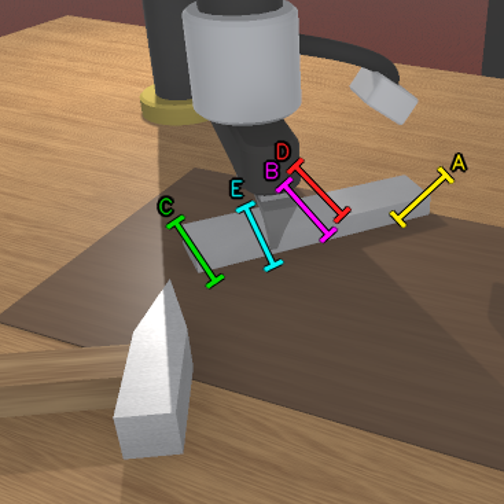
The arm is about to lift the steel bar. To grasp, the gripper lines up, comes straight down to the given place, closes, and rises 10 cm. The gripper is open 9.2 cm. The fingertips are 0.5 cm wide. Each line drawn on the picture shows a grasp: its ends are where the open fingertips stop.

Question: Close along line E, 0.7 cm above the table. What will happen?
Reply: It swings in the fingers, since they grip too far from its center of mass.
